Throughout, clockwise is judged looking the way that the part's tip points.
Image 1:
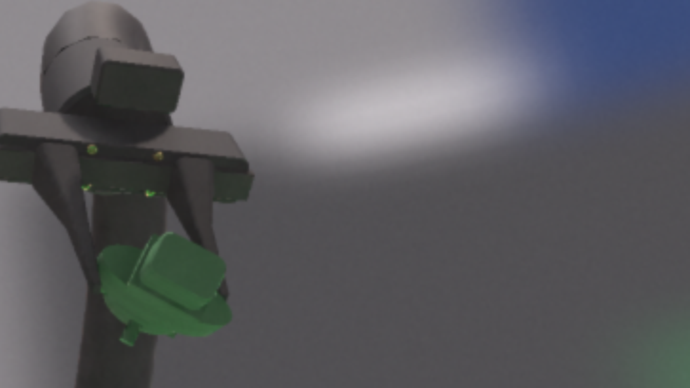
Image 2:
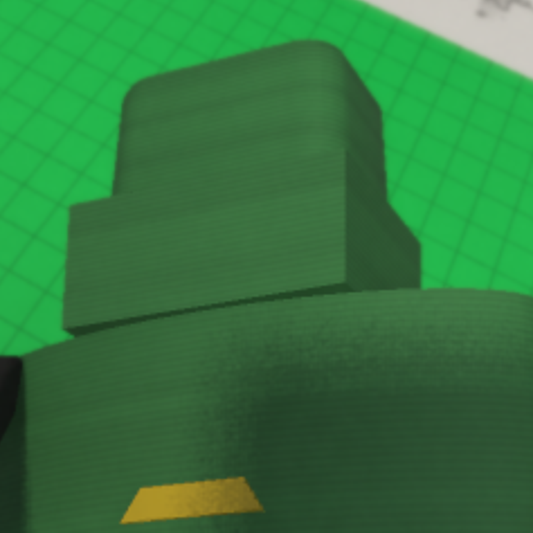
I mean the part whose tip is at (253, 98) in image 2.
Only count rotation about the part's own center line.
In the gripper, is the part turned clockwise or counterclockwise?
Counterclockwise
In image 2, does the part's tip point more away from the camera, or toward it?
Away
